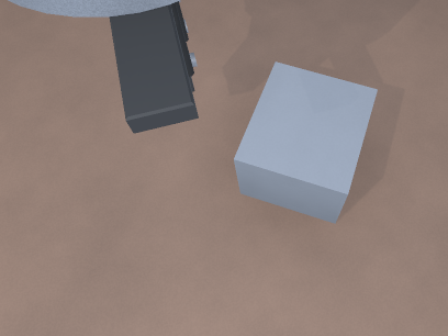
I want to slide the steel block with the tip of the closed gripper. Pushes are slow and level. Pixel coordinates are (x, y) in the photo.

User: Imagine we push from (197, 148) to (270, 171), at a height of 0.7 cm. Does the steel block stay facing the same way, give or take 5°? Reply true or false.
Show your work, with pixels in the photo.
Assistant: In the photo, it goes mostly right.
The center of mass is at (305, 144). Projected to the push's height, it's at (304, 155).
The push's line passes below the center of mass.
Pushing right, below the center of mass, turns it counterclockwise.
Answer: false
